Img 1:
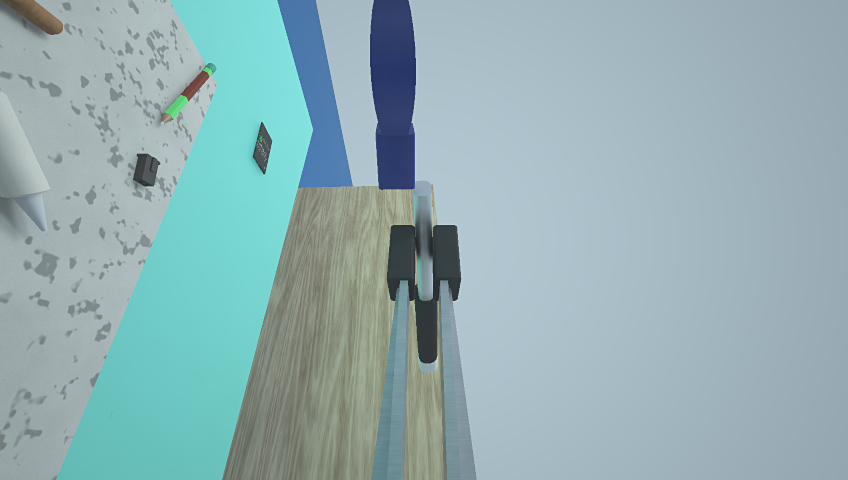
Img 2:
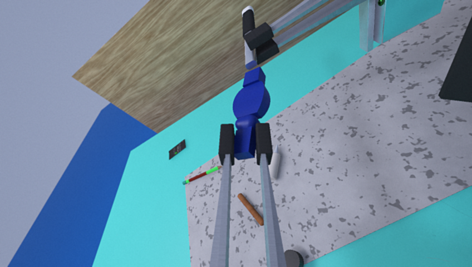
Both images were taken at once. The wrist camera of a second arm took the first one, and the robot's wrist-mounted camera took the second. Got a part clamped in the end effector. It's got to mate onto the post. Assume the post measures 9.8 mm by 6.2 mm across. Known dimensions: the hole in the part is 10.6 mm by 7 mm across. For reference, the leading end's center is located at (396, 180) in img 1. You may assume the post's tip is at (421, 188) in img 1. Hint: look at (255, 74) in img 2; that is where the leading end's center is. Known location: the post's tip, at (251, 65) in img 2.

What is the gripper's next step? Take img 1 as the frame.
Swing the part's tail end 3 deg left and 8 deg closer to the camera, pivoting on its leading end. Move the part 8.2 mm right. Then guide it straight on.
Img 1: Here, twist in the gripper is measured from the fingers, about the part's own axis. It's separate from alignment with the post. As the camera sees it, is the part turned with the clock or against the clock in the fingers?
against
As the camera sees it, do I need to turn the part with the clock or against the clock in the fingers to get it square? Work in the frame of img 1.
with
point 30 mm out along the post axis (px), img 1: (418, 94)
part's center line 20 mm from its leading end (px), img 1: (394, 117)
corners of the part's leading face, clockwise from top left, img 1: (380, 173), (412, 172), (415, 189), (378, 190)
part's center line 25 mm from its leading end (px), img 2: (252, 94)
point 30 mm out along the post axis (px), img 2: (252, 88)
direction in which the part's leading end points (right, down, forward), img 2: [0.16, -0.81, 0.56]
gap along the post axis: 3.1 mm
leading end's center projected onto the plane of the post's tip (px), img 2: (255, 72)
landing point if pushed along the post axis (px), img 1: (397, 188)
